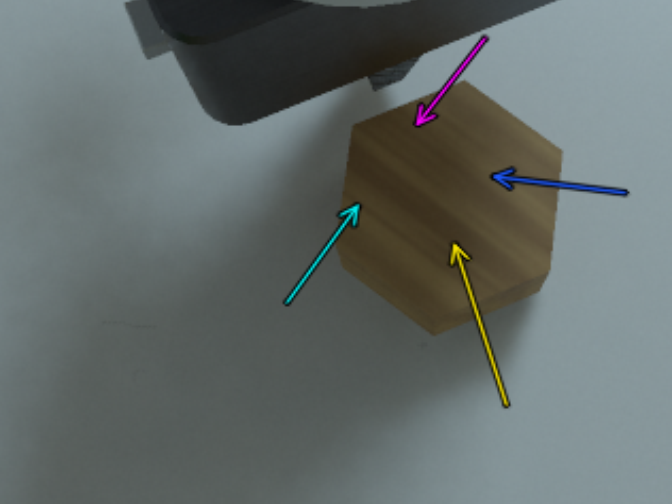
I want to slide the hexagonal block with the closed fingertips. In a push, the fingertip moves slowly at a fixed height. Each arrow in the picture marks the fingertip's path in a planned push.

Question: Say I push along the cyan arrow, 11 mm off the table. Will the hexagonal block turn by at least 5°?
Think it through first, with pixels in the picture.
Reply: The push goes from [286, 302] to [357, 206].
In the picture, it goes mostly up.
The center of mass is at [448, 211].
The push's line passes left of the center of mass.
Pushing up, left of the center of mass, turns it clockwise.
Answer: Yes.
